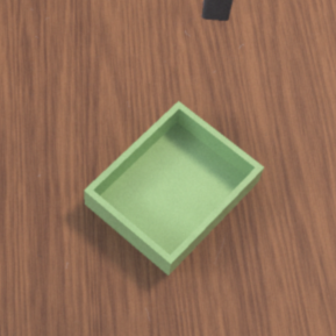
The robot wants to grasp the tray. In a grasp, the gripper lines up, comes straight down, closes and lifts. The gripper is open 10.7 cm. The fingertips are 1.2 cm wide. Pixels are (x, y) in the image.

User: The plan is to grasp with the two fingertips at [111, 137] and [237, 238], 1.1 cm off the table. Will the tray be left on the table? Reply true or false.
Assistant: false
